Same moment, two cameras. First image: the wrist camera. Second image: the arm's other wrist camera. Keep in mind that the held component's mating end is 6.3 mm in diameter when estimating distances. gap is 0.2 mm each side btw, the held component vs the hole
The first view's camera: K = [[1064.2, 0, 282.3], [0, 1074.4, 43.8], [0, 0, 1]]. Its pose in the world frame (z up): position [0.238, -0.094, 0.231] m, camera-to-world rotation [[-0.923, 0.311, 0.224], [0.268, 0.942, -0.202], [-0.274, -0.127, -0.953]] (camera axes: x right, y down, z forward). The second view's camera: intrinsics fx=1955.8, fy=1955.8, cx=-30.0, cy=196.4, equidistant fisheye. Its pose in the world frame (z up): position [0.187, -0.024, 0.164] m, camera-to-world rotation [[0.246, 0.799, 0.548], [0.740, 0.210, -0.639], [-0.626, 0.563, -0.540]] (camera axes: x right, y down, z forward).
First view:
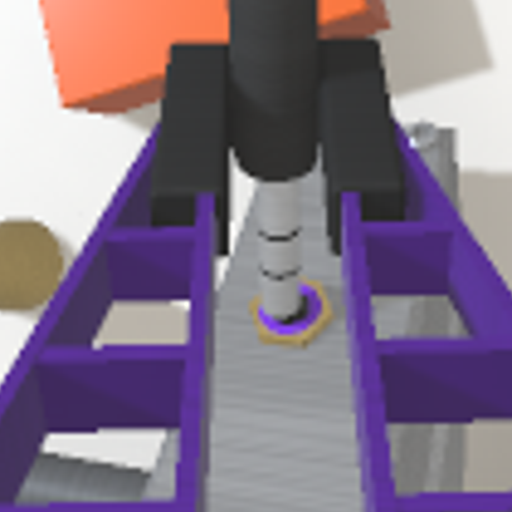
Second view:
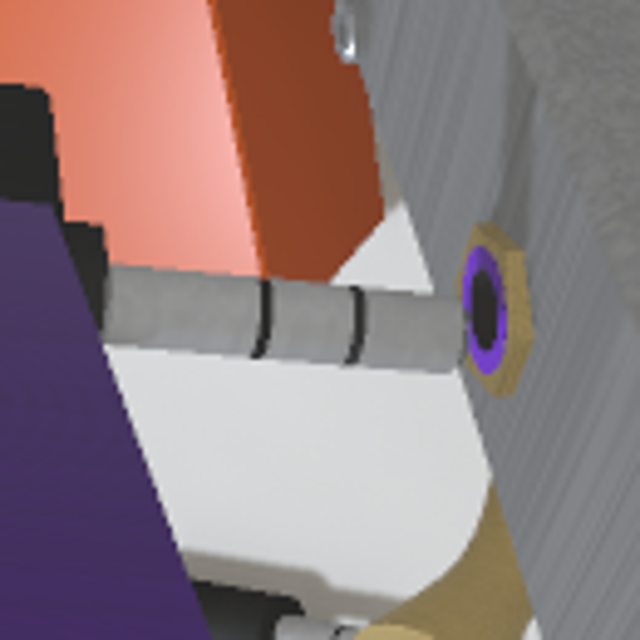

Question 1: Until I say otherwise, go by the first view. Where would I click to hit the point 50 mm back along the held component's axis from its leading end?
x=274, y=36

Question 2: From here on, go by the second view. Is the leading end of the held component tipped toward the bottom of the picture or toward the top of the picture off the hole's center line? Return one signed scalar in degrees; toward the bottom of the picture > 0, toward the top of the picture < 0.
+9

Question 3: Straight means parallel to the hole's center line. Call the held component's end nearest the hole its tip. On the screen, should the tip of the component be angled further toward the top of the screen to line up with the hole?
Yes

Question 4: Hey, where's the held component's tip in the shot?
x=461, y=336

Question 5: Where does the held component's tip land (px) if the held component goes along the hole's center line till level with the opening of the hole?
x=487, y=333

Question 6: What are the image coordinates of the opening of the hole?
x=484, y=310

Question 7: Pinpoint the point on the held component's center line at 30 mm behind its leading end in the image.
x=93, y=302

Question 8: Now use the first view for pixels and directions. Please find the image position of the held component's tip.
x=280, y=307

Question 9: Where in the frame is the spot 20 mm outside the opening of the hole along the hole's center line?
x=271, y=221

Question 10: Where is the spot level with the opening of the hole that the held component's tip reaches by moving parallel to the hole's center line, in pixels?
x=282, y=316

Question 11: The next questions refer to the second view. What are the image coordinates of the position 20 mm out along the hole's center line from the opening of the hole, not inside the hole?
x=243, y=328

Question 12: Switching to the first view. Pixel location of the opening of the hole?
x=290, y=308

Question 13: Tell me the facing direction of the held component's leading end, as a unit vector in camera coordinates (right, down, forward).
[0.02, 0.85, 0.52]

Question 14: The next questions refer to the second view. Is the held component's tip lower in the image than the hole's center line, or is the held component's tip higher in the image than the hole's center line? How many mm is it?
lower, 1.9 mm

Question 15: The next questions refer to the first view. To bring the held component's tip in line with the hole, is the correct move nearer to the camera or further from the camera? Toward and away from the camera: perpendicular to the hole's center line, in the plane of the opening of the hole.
further

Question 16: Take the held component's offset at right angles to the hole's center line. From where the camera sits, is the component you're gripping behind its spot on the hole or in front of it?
In front
